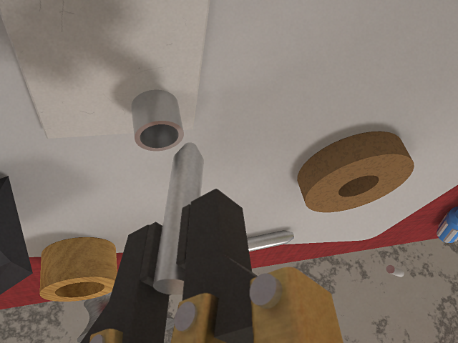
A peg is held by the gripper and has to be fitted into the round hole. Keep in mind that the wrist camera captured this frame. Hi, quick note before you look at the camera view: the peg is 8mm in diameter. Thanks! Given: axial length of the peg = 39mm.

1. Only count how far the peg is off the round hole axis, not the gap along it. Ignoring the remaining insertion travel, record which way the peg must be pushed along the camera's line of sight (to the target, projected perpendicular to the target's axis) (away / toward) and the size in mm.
Away, 1 mm

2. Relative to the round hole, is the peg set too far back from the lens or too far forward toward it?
Too far forward toward the lens, 1 mm.

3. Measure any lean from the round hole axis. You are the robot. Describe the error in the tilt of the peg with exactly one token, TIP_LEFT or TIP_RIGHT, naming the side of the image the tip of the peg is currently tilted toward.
TIP_RIGHT

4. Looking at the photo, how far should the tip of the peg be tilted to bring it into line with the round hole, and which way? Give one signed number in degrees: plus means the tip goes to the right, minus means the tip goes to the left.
-14°

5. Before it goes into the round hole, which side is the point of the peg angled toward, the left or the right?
It's angled toward the right.

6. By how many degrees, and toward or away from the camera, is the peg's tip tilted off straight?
8 degrees, away from the camera.

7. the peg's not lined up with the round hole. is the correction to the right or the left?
to the left
